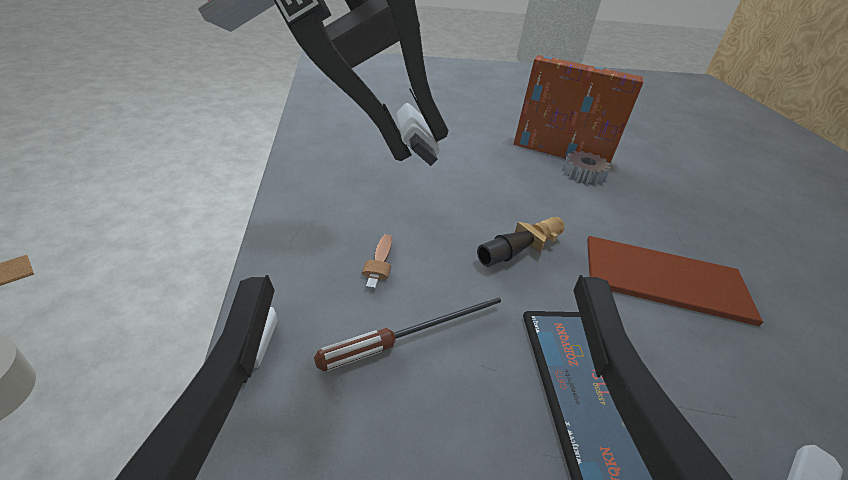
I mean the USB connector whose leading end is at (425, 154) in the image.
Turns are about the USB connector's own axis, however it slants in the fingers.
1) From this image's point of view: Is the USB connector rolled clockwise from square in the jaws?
no

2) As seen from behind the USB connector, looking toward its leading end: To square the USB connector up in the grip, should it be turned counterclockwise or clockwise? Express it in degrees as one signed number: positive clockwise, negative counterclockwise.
-19

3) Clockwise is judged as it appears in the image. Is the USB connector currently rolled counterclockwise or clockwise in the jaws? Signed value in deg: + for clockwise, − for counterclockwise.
-19
